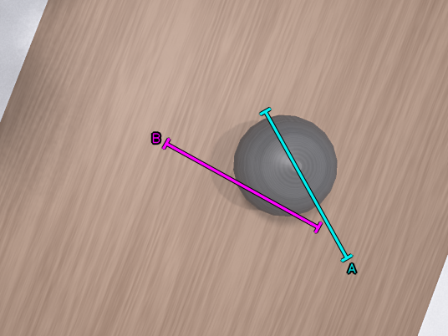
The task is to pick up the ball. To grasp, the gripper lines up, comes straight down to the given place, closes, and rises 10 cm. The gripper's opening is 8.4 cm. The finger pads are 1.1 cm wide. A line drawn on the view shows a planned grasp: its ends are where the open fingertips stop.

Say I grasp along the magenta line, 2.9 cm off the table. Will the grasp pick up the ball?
No
